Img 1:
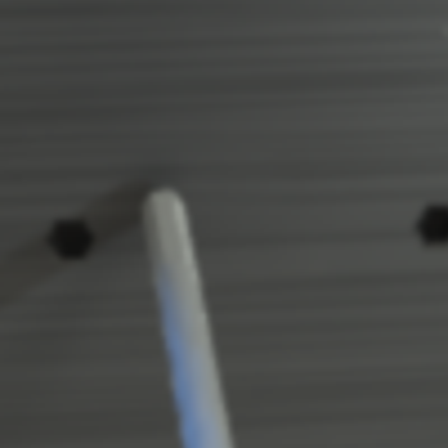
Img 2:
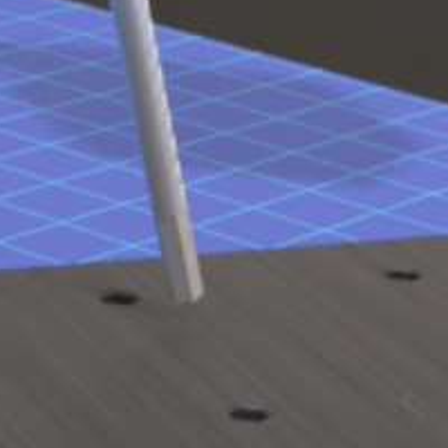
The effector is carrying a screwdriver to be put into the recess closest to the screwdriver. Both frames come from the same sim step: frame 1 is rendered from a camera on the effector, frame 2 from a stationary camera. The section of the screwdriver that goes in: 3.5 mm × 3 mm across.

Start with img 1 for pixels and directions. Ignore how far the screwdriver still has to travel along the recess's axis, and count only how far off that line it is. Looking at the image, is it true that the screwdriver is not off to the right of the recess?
No

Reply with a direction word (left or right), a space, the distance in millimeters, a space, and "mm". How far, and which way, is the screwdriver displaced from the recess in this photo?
right 8.1 mm

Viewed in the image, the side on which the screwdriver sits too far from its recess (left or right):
Right

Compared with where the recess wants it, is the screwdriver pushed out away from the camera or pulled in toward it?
Pulled in

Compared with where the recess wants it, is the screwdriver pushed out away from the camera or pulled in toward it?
Pulled in

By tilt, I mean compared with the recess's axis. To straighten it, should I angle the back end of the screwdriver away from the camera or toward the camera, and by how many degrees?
Toward the camera, 16 degrees

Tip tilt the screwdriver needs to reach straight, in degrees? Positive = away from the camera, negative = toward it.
+16°

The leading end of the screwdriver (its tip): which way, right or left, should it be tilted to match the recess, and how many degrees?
Right, 3°
